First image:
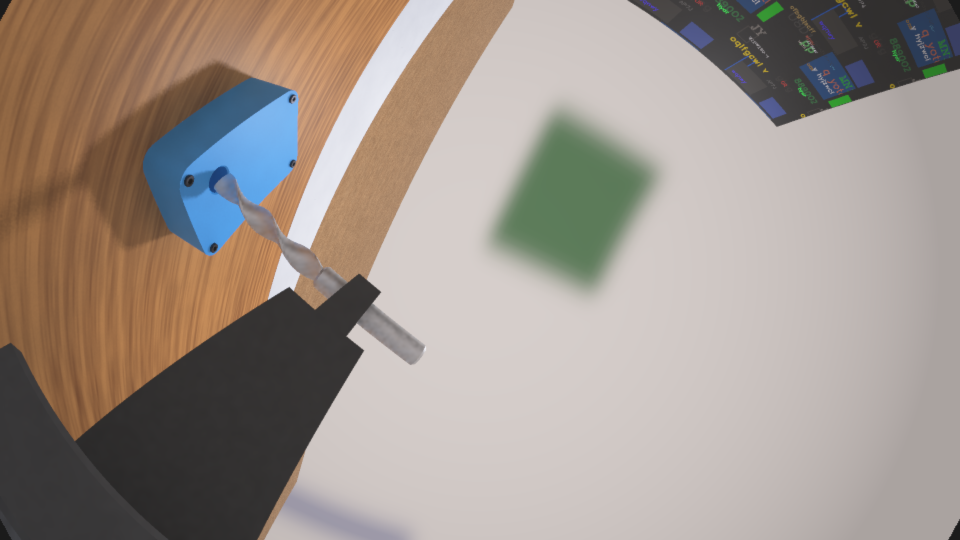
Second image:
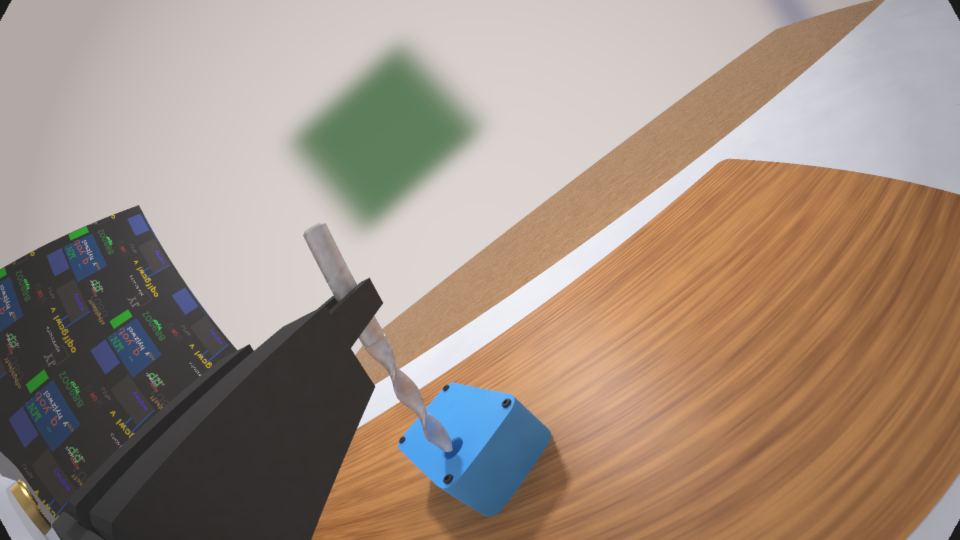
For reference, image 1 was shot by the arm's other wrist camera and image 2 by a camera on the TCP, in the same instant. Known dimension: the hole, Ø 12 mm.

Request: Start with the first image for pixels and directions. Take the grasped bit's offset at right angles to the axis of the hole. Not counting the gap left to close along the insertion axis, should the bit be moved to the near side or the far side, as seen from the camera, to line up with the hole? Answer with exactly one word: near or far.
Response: far
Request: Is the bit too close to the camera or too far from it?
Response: Too close
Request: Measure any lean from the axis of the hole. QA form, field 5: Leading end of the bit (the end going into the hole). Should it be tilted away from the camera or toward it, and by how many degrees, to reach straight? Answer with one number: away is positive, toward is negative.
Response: 4°
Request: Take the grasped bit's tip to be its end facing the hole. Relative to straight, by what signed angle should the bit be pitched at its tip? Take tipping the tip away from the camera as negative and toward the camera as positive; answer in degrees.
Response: -4°
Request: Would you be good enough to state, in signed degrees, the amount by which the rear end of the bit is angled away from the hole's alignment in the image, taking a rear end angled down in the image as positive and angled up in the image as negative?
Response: +15°
